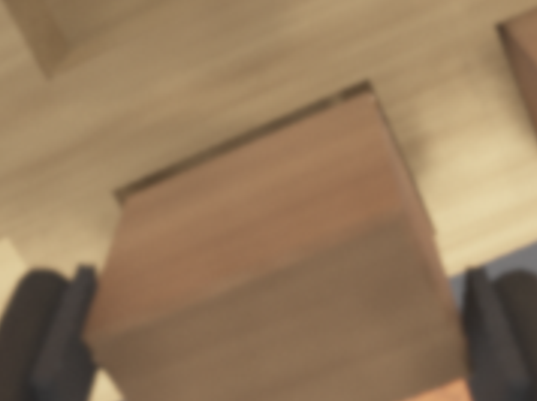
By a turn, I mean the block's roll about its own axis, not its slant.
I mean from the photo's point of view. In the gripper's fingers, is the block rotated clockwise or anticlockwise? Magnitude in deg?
anticlockwise, 25°

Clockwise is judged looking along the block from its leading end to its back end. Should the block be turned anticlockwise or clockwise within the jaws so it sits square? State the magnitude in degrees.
anticlockwise, 25°

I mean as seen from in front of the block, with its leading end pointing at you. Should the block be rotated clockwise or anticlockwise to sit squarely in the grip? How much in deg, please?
anticlockwise, 25°

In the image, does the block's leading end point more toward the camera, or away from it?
away
